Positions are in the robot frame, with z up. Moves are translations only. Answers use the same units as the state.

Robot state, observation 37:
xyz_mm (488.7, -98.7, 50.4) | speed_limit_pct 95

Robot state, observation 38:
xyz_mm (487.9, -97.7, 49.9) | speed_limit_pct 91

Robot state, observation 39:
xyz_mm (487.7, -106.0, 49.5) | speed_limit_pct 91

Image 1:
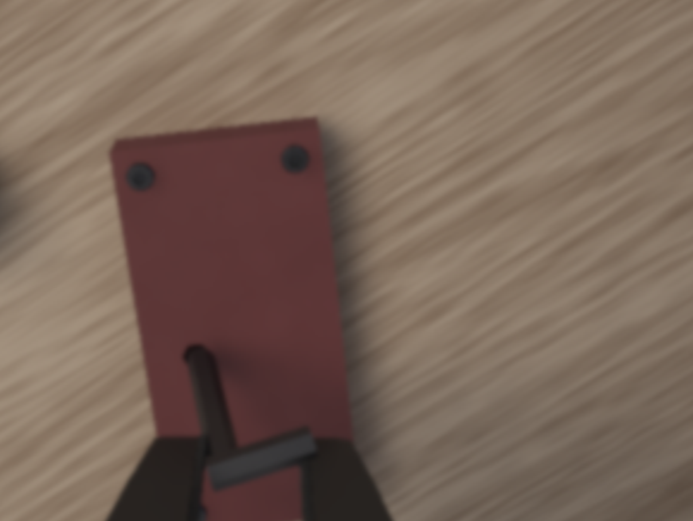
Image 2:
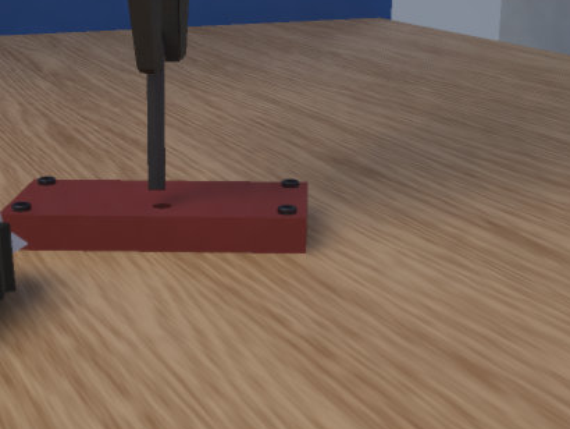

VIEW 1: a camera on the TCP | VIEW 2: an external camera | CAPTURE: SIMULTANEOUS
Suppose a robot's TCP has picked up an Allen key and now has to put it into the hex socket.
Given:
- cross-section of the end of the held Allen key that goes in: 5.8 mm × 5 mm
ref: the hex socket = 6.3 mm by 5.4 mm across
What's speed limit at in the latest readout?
91%
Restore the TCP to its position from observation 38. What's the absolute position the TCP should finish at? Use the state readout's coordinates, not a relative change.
(487.9, -97.7, 49.9)
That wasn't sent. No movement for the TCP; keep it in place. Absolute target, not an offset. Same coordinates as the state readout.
(487.7, -106.0, 49.5)
